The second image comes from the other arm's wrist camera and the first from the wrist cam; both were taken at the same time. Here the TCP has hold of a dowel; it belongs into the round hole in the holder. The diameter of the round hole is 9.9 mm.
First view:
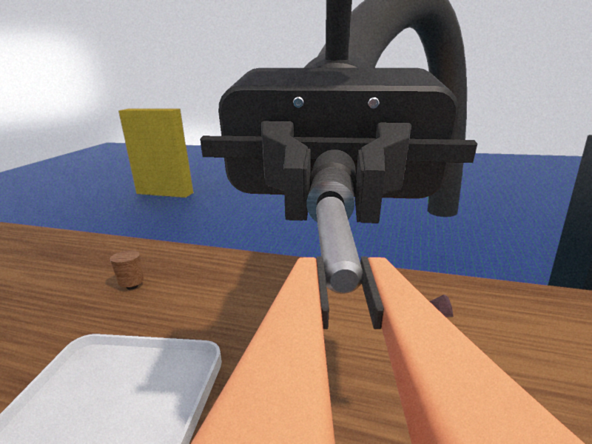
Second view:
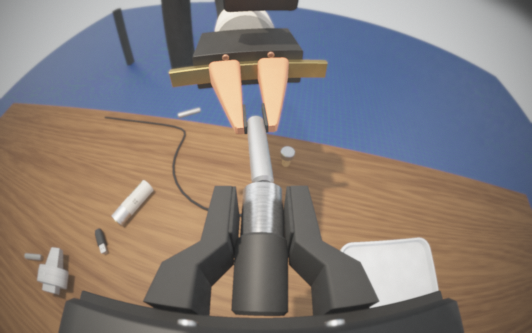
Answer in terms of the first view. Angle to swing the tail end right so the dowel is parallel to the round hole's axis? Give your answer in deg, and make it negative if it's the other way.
-7
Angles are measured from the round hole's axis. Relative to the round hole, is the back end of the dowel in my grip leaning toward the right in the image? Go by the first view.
Yes
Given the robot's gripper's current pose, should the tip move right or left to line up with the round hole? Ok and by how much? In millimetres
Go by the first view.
0 mm
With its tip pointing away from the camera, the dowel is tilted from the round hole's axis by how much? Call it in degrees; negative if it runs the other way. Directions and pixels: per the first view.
-4
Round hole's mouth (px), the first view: (330, 204)
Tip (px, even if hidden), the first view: (330, 208)
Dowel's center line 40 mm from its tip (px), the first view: (342, 273)
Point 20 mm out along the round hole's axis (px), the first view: (327, 225)
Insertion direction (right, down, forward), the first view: [0.12, -0.37, 0.92]
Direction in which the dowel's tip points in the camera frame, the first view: [0.00, -0.44, 0.90]
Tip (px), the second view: (263, 184)
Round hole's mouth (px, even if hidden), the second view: (263, 192)
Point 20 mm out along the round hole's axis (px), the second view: (263, 155)
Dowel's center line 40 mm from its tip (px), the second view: (255, 124)
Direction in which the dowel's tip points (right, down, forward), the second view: [0.10, 0.76, -0.64]
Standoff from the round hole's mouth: 4 mm
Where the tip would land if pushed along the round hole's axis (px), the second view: (262, 192)
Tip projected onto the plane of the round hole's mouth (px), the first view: (330, 204)
